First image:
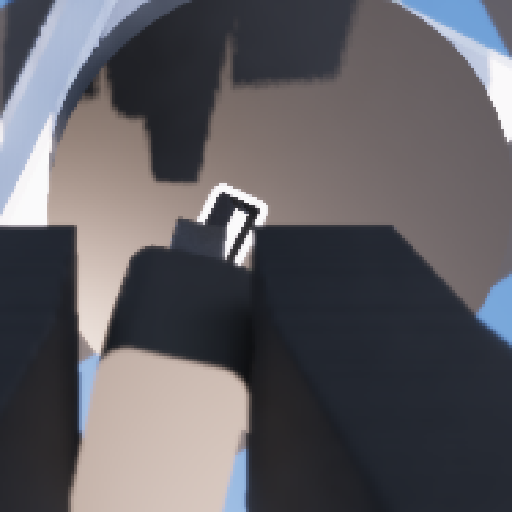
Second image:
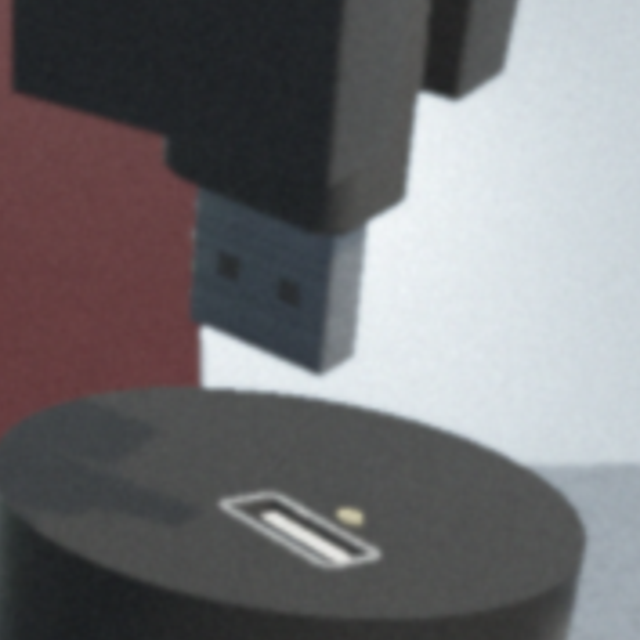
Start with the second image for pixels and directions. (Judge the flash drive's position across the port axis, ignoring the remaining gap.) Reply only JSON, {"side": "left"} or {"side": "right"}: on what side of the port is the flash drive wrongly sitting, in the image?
{"side": "left"}

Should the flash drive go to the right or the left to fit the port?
It should go to the right.

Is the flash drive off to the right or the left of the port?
It's off to the left.

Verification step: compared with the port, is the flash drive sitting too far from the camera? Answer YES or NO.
NO

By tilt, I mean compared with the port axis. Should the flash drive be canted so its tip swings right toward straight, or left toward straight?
Left

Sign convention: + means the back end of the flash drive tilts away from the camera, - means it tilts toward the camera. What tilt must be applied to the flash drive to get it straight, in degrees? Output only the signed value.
+11

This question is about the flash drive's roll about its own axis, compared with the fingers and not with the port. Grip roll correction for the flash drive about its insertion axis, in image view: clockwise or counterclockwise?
counterclockwise

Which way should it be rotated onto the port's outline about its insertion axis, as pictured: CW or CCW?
CW
